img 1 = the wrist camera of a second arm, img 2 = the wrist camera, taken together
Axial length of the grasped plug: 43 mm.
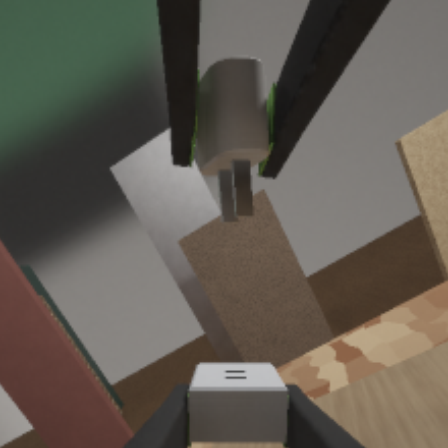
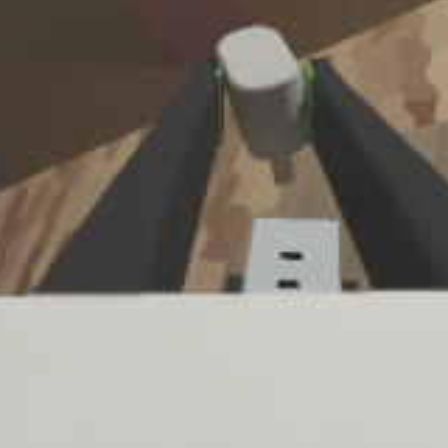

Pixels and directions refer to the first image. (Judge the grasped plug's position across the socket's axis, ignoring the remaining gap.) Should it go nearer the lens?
No
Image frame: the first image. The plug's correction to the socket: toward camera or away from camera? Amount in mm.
Away from camera, 5 mm.
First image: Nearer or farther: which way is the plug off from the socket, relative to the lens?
Nearer
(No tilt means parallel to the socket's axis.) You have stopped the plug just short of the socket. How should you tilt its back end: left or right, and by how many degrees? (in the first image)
Right, 5°
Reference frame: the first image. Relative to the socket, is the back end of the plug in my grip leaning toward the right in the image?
No
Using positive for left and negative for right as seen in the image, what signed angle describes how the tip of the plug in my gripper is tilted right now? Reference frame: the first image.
-5°
